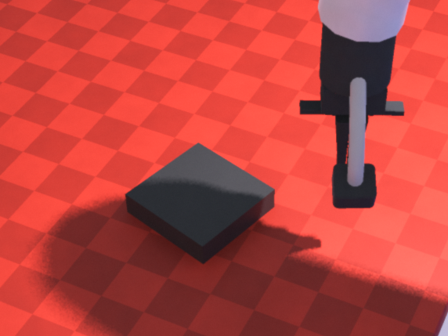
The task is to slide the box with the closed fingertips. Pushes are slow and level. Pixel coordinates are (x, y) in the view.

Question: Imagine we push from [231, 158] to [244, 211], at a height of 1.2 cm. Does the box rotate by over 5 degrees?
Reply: Yes.
